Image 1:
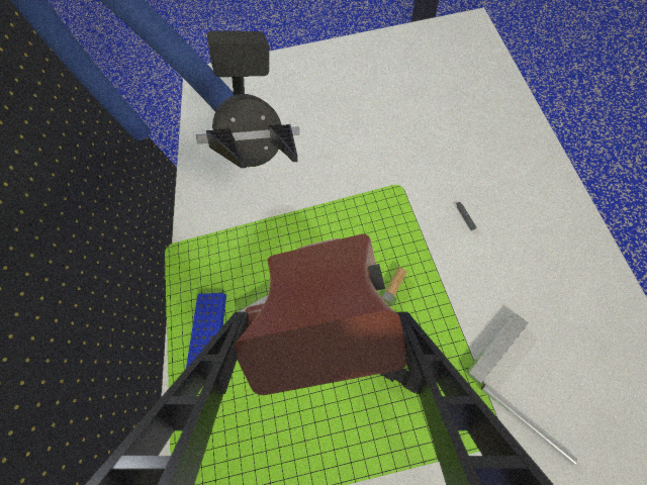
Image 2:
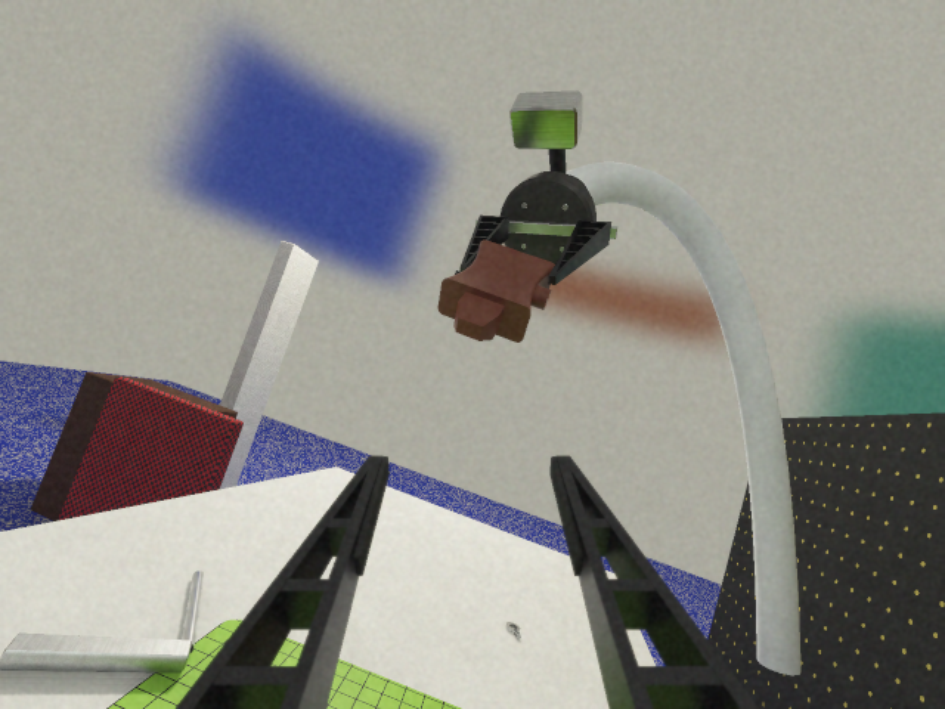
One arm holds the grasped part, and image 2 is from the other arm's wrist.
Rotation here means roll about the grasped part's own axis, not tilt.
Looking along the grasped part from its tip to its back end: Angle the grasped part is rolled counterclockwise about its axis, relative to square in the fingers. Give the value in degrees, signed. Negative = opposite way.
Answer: -15
